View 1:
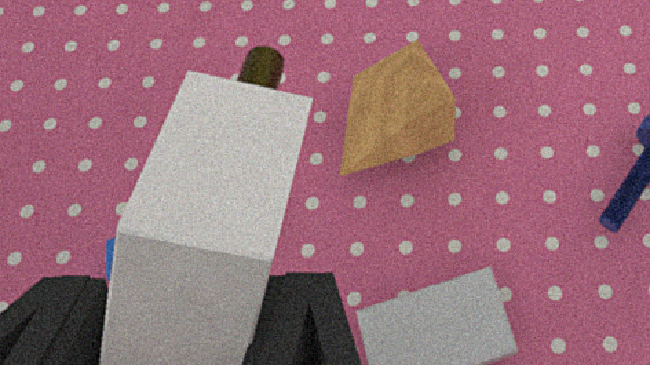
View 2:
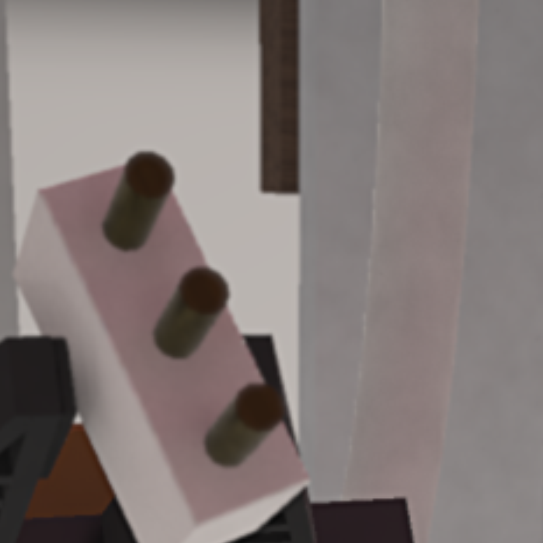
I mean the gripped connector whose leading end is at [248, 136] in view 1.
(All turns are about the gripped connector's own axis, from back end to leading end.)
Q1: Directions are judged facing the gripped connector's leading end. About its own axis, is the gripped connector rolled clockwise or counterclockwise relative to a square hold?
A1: counterclockwise
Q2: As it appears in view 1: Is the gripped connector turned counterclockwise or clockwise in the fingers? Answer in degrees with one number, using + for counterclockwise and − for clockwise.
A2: -18
